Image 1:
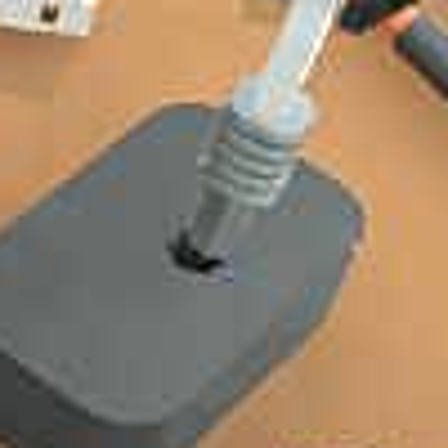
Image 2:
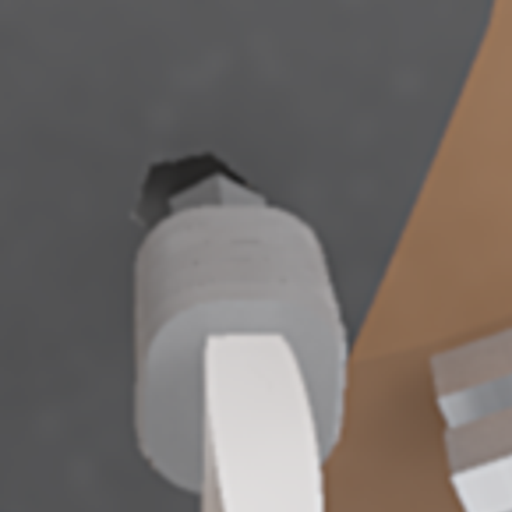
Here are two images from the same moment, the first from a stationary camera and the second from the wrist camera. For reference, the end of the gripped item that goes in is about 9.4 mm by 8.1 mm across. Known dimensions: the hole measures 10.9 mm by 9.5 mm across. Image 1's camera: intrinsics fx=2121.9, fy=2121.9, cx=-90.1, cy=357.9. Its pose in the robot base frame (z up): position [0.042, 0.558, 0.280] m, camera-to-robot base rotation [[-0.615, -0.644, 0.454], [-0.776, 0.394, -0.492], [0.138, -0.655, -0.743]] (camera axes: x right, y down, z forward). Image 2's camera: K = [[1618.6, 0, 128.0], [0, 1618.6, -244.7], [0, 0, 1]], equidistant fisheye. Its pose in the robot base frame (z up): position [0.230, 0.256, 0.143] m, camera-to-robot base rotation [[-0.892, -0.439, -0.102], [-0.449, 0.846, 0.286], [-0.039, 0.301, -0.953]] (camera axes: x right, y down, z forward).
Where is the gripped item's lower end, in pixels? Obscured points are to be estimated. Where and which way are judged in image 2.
(216, 221)
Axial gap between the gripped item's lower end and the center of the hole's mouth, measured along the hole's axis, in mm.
3 mm
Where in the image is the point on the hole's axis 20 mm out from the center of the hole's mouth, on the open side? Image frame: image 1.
(223, 170)
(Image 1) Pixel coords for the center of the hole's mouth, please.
(195, 252)
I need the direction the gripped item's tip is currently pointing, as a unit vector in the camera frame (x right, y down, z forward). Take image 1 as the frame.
[-0.25, 0.73, 0.64]
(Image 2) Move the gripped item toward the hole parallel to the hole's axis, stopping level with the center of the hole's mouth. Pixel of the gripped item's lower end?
(215, 202)
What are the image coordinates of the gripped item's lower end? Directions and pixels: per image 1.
(210, 244)
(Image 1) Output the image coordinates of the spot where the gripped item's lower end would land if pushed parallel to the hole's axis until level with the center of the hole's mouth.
(206, 256)
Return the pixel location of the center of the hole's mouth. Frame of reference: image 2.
(193, 203)
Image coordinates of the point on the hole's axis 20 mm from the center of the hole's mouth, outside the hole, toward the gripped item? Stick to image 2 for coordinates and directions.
(191, 341)
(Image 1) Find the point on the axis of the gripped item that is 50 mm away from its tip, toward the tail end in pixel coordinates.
(315, 5)
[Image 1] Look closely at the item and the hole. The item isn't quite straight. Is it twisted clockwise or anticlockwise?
anticlockwise
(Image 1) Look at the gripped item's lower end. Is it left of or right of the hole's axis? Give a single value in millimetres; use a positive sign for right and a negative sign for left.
+2
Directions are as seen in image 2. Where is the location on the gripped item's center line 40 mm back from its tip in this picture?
(253, 474)
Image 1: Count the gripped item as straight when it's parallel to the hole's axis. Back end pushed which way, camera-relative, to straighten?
Toward the camera.
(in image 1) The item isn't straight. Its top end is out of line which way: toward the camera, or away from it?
away
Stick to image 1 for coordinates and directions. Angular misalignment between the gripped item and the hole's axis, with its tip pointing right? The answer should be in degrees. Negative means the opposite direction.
-3.8
